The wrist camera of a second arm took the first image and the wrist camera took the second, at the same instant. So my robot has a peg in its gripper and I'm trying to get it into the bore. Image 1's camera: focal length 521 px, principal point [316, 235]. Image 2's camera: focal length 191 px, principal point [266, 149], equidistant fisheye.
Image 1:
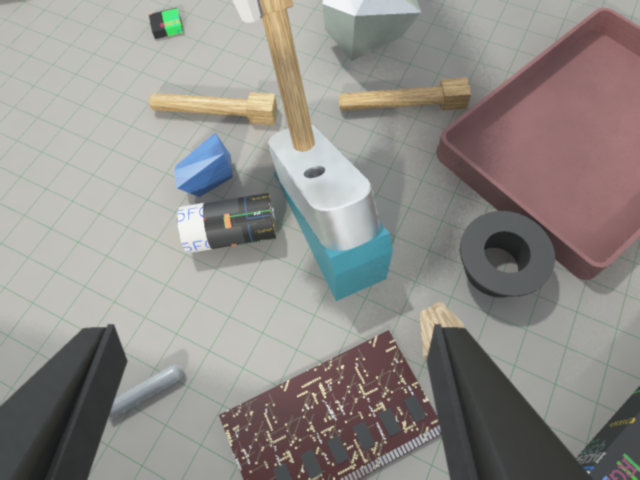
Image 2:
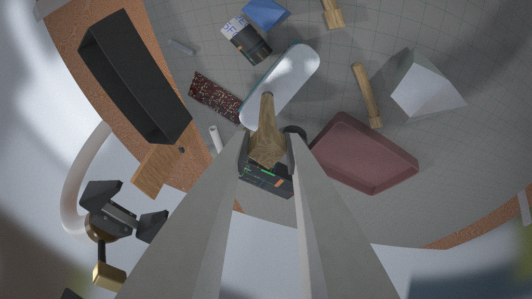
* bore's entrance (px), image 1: [314, 172]
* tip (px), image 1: [304, 147]
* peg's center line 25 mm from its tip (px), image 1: [293, 99]
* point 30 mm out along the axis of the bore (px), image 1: [299, 116]
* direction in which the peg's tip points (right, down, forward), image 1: [0.19, 0.78, 0.60]
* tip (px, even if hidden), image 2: [267, 99]
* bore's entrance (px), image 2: [267, 96]
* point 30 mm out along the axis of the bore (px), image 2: [266, 106]
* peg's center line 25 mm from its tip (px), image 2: [267, 109]
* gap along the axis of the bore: 14 mm
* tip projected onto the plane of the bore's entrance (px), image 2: [267, 95]
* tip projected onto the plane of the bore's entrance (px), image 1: [311, 171]
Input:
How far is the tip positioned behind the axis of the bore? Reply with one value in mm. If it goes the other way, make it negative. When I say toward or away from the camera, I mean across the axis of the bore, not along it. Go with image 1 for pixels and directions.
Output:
1
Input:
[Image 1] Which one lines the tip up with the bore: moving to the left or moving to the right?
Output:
right
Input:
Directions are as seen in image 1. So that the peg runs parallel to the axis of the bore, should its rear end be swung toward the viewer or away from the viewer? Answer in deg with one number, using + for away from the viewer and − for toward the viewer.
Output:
1
